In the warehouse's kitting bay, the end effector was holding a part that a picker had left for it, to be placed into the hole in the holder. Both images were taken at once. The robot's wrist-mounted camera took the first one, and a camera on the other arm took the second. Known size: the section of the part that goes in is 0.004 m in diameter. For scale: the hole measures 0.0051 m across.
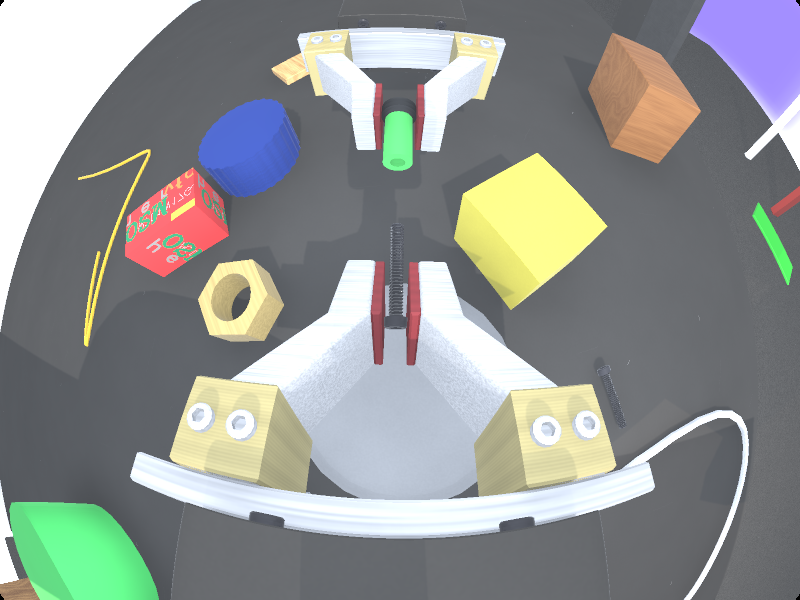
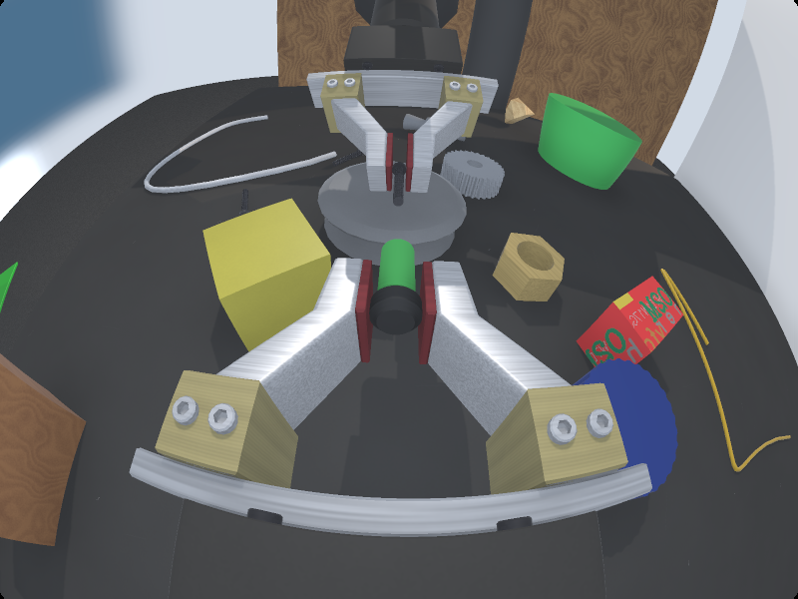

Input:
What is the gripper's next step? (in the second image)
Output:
Tilt the part's tail end 4 degrees further from the camera, pivoting on its tip. Shift the part 4.1 mm further from the camera. Then slide it straight in.
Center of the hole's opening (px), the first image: (397, 162)
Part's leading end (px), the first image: (397, 225)
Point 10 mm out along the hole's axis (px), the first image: (396, 187)
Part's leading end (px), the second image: (398, 202)
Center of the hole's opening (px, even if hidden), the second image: (397, 252)
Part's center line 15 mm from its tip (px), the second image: (398, 182)
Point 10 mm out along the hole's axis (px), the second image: (398, 234)
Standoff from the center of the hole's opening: 25.4 mm
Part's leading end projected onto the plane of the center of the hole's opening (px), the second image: (396, 241)
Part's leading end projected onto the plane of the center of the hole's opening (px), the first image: (399, 155)
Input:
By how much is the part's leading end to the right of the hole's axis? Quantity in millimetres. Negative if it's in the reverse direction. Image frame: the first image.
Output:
+0.4
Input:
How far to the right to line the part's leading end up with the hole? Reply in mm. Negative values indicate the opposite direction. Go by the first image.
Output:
-0.4
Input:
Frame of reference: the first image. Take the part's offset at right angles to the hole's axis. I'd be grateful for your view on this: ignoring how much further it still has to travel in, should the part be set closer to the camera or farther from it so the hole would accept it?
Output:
farther
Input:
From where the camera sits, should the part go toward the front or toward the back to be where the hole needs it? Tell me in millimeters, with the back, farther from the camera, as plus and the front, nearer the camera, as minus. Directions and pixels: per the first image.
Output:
+4.1 mm
